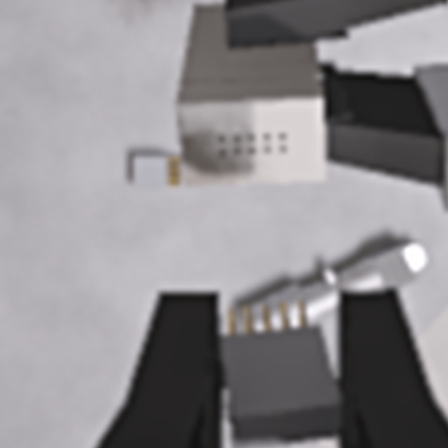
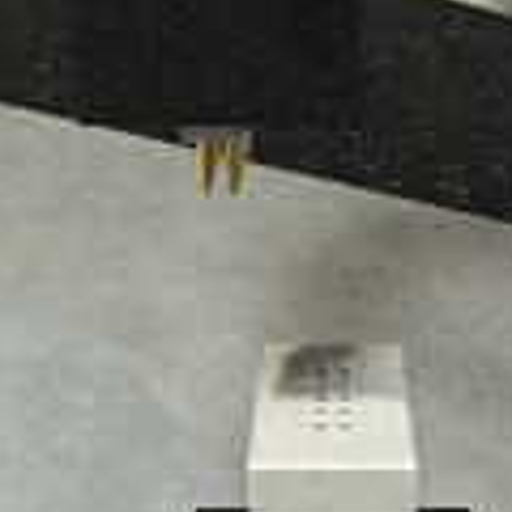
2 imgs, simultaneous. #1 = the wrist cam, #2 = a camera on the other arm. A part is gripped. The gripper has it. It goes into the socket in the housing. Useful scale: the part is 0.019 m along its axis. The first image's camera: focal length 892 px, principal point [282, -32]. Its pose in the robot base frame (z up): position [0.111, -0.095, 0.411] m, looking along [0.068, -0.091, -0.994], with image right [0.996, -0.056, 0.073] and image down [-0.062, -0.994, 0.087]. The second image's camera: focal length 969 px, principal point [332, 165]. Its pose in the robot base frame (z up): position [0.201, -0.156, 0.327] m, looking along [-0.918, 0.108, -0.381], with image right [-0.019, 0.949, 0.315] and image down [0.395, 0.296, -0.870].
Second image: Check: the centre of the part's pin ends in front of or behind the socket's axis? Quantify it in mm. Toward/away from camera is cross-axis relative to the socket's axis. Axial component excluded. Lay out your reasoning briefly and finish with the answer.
The second image: leading end at [227, 166], socket at [332, 397]
The first image: leading end at [265, 313], socket at [251, 144]
Let g be the gap along the axis, d the offset away from the second image's camera, and s the offset to the right in the second image
s ≈ -10.3 mm
In the second image it looks 21.9 mm out along the axis: 0.84 g + 0.54 d + 0.03 s = 21.9
In the first image it looks 2.9 mm across the axis (right is positive): -0.99 d - 0.15 s = 2.9
Solving: g = 27.3 mm, d = -1.4 mm
So: 1.4 mm in front

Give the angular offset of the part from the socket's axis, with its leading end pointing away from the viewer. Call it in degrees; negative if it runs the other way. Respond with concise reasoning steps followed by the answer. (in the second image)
Leading end at [227, 166]
10 mm back along its center line: [223, 70]
If it were straight, that would be at [223, 65]
The difference has a component of 3.5 px toward the viewer
At about 2.51 px/mm, that's 3.5 / 2.51 = 1.4 mm
Its tail end leans asin(1.4 / 10) = 8° that way, so its leading end points away from the viewer
So: +8
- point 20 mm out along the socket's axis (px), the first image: [248, 224]
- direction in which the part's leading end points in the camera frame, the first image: [-0.15, -0.38, 0.91]
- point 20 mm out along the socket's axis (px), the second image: [332, 227]
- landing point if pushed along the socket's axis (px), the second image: [236, 407]
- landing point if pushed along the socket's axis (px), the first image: [266, 193]

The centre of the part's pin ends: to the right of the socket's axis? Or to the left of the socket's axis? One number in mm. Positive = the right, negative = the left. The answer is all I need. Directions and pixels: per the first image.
+2.7

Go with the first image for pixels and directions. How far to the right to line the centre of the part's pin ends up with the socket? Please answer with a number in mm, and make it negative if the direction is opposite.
-2.7
